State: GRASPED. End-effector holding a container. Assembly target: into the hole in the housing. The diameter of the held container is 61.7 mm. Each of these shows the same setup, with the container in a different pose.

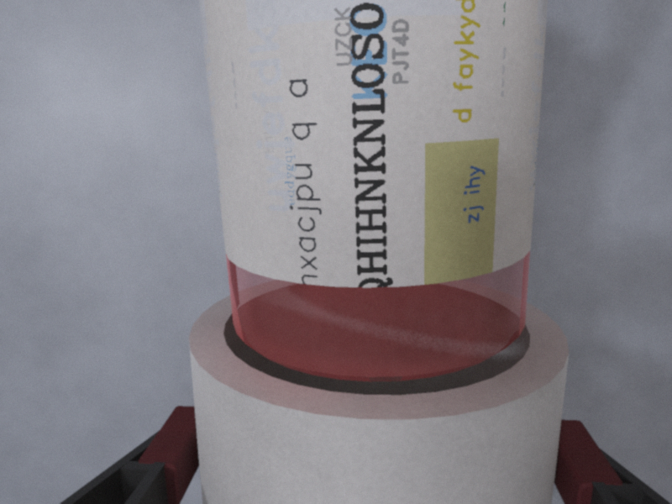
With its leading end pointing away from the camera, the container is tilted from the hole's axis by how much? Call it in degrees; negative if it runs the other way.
2.2

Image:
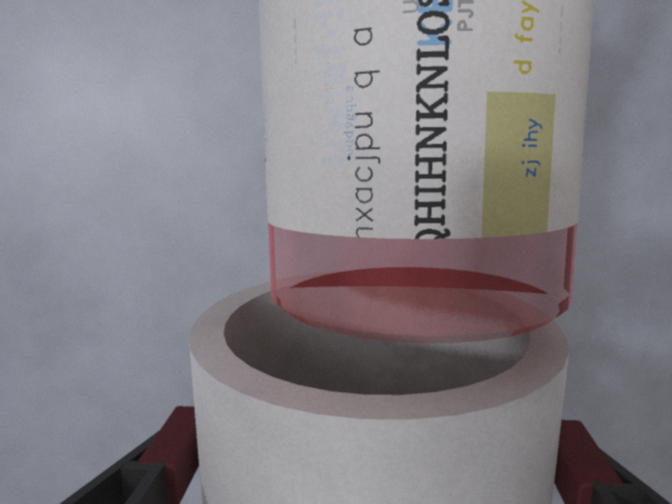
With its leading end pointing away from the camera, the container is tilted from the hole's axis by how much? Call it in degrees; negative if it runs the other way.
-3.2

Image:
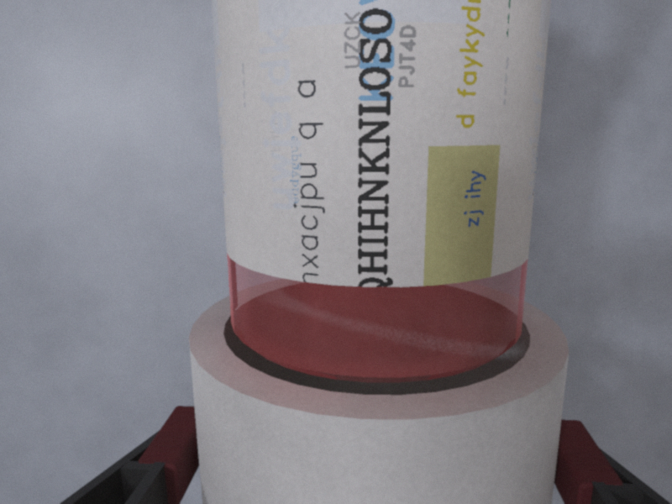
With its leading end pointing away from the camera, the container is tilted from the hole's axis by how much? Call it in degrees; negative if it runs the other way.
0.0

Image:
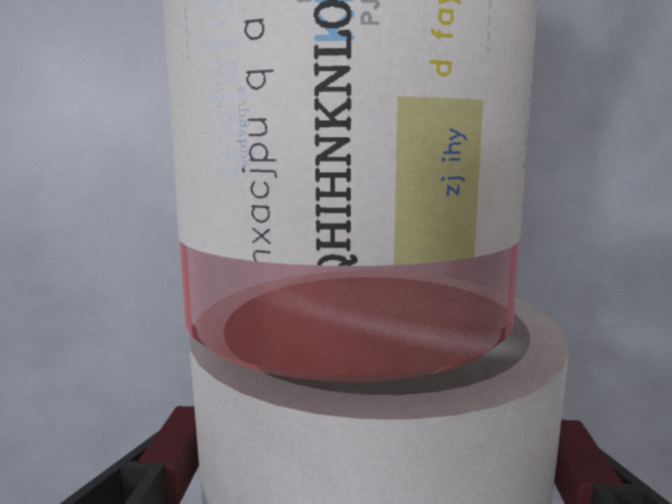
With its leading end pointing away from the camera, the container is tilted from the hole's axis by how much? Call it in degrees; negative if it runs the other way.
-2.0

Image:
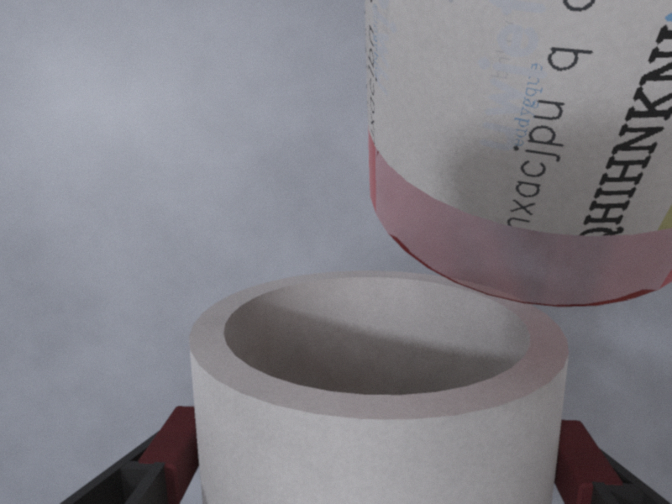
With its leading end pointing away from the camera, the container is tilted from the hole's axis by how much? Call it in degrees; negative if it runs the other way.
32.4

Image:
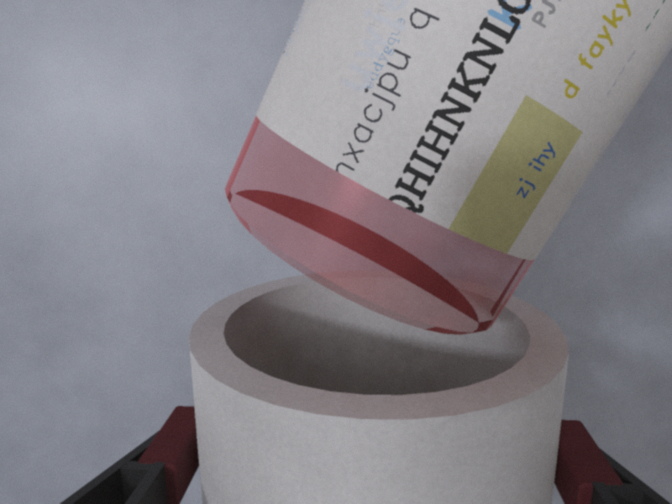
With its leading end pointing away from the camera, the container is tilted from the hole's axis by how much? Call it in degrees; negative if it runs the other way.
1.8

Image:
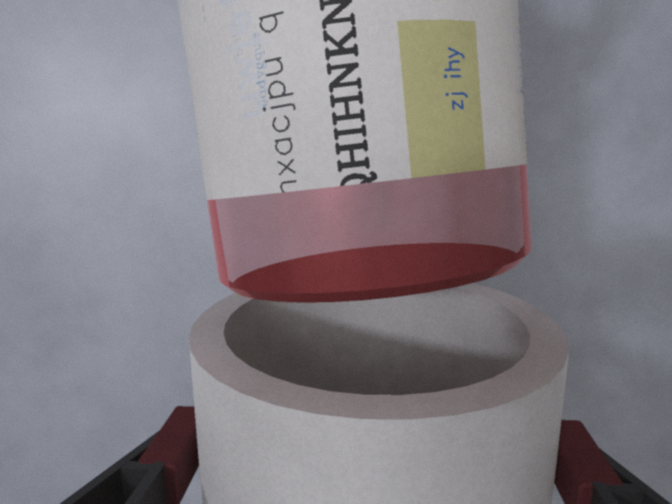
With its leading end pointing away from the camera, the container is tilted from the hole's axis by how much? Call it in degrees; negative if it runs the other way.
-5.2

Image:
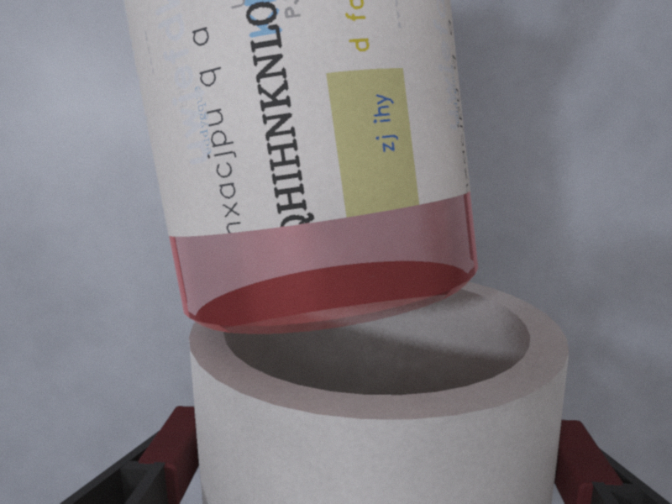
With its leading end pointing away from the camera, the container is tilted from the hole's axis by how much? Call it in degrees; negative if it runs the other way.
-5.3
